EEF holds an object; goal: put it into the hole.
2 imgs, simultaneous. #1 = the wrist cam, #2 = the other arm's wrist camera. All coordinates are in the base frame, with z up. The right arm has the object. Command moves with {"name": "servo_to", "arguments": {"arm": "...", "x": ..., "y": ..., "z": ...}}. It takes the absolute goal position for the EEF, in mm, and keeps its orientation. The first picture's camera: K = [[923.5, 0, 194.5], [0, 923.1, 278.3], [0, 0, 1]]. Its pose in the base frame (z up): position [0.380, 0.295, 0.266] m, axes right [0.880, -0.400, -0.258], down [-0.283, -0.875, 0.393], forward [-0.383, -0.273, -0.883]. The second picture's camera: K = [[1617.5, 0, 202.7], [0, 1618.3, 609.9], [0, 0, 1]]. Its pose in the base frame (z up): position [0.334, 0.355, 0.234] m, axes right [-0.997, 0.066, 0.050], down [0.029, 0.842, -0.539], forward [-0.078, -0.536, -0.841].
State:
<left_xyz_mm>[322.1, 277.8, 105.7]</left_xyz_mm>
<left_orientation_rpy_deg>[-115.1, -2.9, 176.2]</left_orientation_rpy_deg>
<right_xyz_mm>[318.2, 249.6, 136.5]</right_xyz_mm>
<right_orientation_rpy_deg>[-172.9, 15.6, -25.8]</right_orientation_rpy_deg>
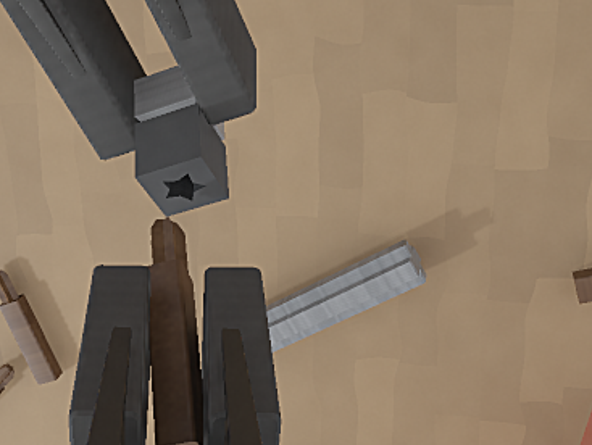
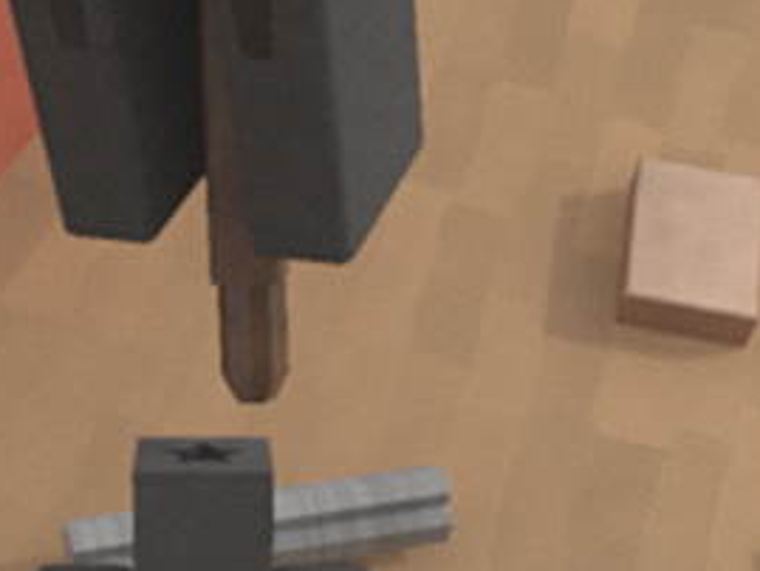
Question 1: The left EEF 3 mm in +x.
{"name": "servo_to", "arguments": {"arm": "left", "x": 325.1, "y": 277.8, "z": 105.7}}
